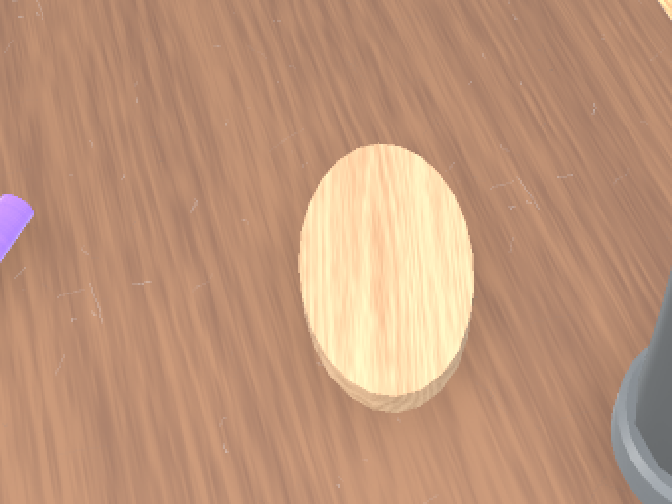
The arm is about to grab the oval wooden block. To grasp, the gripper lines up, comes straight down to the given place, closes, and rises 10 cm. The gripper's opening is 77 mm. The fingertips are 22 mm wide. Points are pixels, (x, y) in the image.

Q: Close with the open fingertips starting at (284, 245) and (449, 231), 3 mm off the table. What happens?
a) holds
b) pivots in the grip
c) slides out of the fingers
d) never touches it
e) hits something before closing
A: e
